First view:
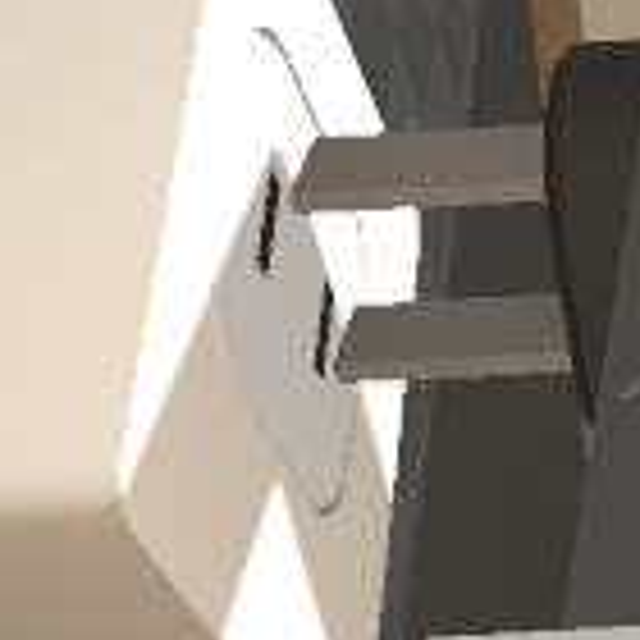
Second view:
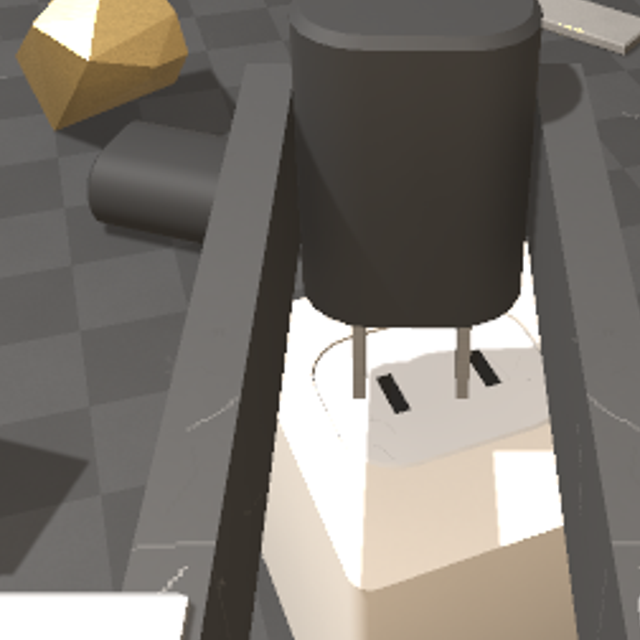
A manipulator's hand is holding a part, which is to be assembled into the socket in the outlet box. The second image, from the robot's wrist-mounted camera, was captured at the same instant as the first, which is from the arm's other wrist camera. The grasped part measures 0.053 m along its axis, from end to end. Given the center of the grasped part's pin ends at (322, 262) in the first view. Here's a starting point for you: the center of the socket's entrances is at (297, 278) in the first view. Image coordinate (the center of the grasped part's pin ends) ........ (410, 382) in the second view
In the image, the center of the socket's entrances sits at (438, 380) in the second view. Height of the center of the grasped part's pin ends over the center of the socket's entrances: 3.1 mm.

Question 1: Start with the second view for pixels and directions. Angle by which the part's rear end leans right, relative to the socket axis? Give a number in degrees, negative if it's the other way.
-0.1
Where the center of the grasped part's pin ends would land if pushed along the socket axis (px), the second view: (410, 400)
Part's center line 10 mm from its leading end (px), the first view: (482, 253)
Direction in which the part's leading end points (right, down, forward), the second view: [-0.01, 0.83, 0.56]

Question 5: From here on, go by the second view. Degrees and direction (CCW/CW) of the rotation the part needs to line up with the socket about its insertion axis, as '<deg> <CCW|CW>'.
22.7 CCW

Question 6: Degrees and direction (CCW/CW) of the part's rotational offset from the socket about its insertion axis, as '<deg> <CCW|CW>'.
22.7 CW
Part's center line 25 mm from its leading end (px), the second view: (412, 223)
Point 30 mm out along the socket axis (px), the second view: (444, 192)
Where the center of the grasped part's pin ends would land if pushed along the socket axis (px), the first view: (272, 264)

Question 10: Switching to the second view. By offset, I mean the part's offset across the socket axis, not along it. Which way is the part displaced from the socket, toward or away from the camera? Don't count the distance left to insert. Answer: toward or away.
toward

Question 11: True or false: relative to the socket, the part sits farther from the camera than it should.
False
